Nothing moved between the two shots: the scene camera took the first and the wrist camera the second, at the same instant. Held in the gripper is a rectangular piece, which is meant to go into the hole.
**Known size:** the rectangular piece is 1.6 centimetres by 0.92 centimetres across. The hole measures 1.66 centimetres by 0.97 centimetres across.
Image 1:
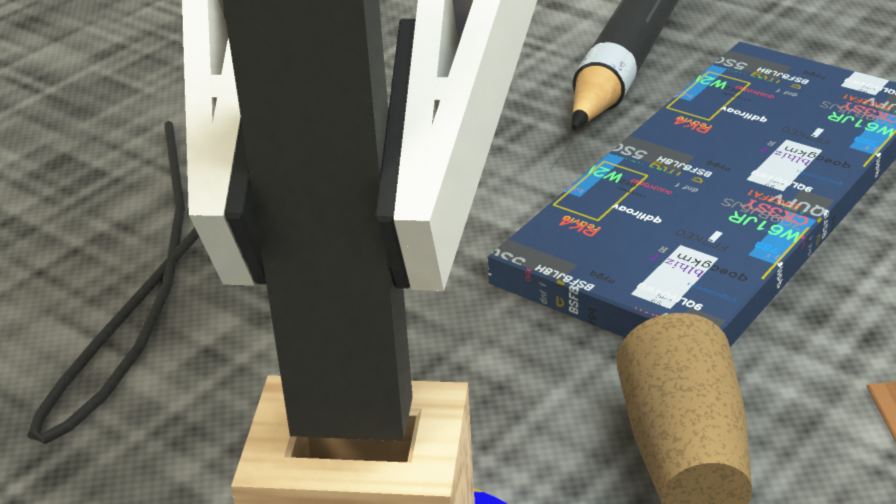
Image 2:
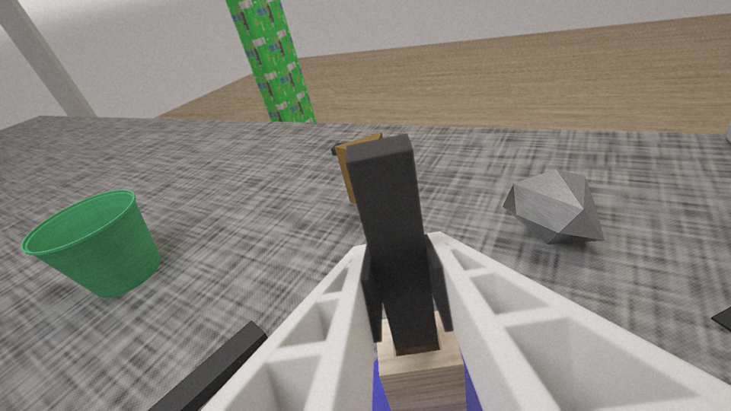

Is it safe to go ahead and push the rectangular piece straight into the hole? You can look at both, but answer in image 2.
Yes. It's lined up and straight, so push it straight in.

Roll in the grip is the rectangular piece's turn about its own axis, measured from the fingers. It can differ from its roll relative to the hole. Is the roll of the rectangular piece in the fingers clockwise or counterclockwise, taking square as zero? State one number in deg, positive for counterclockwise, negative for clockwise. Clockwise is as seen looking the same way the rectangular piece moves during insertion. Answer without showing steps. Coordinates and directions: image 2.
0
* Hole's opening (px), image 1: [354, 432]
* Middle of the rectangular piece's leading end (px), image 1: [352, 418]
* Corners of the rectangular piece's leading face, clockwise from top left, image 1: [302, 394], [412, 398], [404, 442], [290, 438]
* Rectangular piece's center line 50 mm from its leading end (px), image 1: [315, 108]
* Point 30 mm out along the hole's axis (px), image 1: [333, 261]
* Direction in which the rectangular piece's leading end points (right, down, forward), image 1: [0.05, 0.81, 0.58]
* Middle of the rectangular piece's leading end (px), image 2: [415, 336]
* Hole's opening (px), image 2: [415, 340]
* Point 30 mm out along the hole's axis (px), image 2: [405, 288]
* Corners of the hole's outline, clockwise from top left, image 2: [393, 332], [434, 326], [440, 348], [395, 355]
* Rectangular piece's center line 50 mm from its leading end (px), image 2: [395, 237]
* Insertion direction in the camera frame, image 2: [0.20, 0.80, 0.56]
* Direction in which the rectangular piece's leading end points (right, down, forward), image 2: [0.20, 0.80, 0.56]
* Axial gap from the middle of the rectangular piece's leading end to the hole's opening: 3 mm
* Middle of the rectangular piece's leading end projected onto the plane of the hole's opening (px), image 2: [415, 340]
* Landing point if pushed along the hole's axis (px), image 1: [354, 432]
